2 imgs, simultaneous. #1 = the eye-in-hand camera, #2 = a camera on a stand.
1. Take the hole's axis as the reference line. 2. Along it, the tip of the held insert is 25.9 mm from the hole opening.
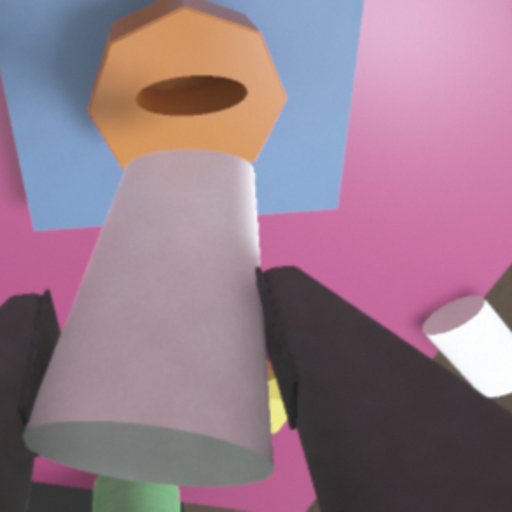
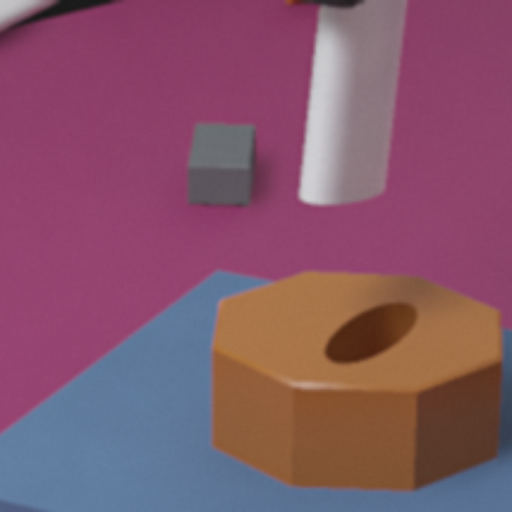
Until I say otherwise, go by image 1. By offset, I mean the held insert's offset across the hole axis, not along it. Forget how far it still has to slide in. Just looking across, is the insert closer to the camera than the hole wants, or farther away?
farther away
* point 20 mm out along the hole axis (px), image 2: (374, 235)
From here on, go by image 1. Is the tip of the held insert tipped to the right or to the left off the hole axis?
right
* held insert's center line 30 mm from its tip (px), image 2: (360, 33)
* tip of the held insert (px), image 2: (343, 191)
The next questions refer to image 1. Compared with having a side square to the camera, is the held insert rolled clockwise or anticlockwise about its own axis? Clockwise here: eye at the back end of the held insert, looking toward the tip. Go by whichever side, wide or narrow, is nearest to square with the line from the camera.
anticlockwise
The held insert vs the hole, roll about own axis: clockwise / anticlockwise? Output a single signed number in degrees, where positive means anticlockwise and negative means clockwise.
+2
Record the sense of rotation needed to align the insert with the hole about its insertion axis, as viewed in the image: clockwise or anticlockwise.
clockwise
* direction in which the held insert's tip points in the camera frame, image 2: [-0.13, 0.93, 0.34]
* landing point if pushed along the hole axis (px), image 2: (339, 316)
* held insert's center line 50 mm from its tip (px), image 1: (159, 348)
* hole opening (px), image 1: (191, 96)
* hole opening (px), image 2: (371, 332)
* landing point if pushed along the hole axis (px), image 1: (178, 122)
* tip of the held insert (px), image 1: (187, 170)
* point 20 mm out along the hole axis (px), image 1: (200, 127)
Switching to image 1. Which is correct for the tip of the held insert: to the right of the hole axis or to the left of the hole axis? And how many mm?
left, 5.6 mm
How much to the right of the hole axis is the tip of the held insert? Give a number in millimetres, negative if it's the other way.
-5.6
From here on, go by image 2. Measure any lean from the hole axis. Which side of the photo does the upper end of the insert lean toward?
The right.
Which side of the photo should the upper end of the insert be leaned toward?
The left.
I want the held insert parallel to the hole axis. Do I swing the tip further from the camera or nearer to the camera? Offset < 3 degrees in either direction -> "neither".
further
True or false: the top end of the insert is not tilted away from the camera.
False
